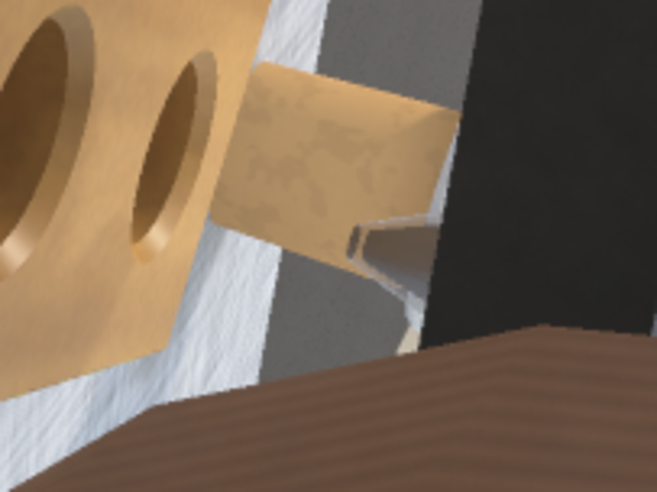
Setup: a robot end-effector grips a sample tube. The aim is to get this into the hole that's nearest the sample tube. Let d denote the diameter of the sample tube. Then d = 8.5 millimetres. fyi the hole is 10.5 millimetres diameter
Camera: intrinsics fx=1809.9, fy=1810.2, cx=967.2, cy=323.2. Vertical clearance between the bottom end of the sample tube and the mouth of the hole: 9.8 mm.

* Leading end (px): (353, 242)
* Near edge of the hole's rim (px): (152, 148)
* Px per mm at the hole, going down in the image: 18.5
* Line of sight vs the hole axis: 76.8°
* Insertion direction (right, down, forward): [-0.94, -0.29, -0.19]
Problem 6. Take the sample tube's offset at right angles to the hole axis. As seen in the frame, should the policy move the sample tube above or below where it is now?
Above
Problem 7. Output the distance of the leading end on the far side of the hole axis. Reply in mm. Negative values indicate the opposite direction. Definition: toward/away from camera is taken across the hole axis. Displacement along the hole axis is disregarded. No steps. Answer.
2
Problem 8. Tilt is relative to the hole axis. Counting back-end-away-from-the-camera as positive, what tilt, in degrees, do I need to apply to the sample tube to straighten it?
6.5 degrees
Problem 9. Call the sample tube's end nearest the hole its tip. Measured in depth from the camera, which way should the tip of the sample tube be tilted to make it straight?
Toward the camera
